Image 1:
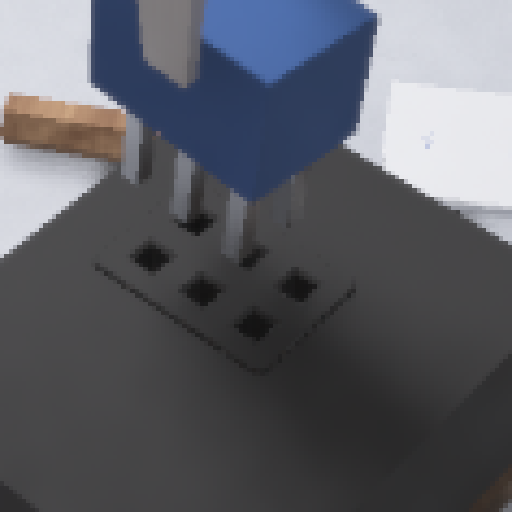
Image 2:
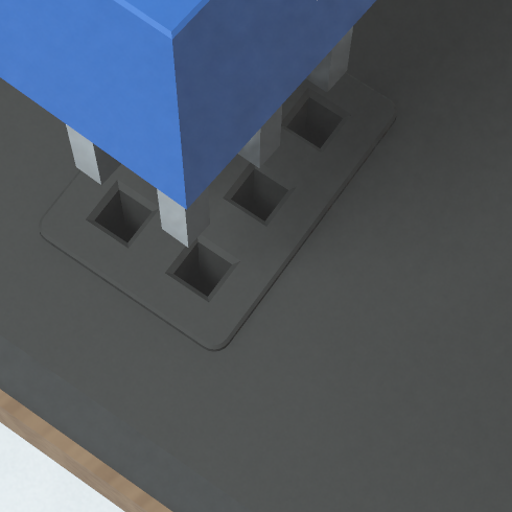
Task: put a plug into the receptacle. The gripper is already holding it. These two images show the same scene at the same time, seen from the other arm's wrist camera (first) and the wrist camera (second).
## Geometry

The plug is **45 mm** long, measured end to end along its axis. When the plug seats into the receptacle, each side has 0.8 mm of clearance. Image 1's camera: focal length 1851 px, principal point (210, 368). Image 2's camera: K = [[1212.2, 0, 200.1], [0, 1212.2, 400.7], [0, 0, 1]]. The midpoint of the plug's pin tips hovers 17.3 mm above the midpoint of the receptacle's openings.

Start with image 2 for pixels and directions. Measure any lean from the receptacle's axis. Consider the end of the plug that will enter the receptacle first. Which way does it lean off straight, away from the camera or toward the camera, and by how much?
Toward the camera, 4°
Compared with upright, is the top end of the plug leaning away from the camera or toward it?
away
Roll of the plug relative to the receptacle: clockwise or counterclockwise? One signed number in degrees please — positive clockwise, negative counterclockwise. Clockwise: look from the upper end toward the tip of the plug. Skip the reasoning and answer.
3
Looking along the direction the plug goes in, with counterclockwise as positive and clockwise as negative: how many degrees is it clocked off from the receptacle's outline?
-3°
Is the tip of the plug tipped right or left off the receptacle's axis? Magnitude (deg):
1° right
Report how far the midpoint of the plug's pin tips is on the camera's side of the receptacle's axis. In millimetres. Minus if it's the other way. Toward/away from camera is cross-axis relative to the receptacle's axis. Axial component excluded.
3
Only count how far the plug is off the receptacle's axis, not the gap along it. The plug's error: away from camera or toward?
Toward the camera.
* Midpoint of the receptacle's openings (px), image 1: (224, 270)
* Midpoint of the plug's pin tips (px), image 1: (210, 196)
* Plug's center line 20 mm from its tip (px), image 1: (221, 108)
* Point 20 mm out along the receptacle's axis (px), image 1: (227, 190)
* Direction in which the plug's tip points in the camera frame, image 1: [-0.09, 0.64, 0.76]
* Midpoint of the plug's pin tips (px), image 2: (213, 118)
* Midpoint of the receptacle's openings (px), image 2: (220, 166)
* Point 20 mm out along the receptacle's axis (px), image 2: (220, 82)
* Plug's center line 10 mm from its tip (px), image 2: (211, 63)
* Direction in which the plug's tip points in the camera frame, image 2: [0.03, 0.34, 0.94]
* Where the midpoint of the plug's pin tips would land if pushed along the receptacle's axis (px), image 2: (213, 187)
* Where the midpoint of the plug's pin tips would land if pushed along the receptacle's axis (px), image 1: (209, 266)
